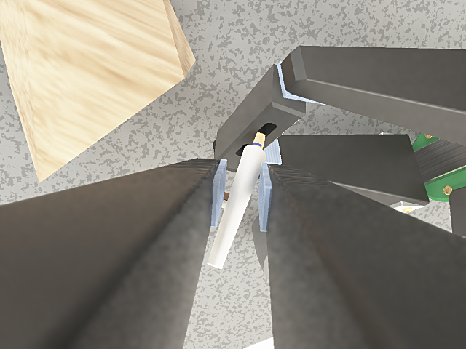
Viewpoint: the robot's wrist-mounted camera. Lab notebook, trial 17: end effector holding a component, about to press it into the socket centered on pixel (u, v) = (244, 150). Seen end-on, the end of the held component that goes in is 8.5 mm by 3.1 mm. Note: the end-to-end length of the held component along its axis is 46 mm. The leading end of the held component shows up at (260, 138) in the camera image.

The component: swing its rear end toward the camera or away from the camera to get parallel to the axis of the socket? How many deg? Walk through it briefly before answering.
If it were straight, the component would be seen about 58° from end-on
It's seen about 66° from end-on
Its rear end leans 66 - 58 = 8° away from the camera, so its tip points toward the camera
Final answer: Toward, 8°

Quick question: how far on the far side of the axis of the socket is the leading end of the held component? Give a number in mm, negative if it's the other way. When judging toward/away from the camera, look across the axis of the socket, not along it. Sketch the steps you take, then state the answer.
Tip at (260, 138), socket at (244, 150)
Gap along the axis ≈ 0.9 mm
Pushed straight in, it lands at (260, 135)
Its miss has a component of 15.5 px toward the camera
Scale that way ≈ 1.42 px/mm
Offset = 15.5 / 1.42 = 10.9 mm
Final answer: -10.9

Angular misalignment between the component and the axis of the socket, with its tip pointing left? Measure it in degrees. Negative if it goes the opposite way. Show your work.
Tip at (260, 138)
30 mm back along its center line: (231, 218)
If it were straight, that would be at (255, 220)
The difference has a component of 24.3 px left
At about 3.18 px/mm, that's 24.3 / 3.18 = 7.6 mm
Its rear end leans asin(7.6 / 30) = 15° that way, so its tip points right
Final answer: -15

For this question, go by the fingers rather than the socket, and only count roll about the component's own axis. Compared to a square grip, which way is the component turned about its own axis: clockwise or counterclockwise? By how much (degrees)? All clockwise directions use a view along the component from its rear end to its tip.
Counterclockwise, 1°

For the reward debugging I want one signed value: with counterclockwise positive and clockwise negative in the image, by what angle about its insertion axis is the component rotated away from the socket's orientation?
24°

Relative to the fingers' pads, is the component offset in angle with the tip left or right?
Right

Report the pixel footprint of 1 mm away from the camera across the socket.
1.3
